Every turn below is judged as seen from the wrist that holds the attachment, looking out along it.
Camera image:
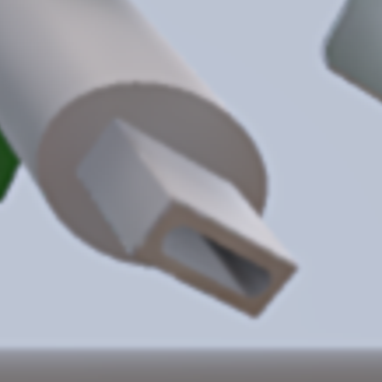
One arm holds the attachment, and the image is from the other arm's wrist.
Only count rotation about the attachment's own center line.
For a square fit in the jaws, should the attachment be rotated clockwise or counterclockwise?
Clockwise
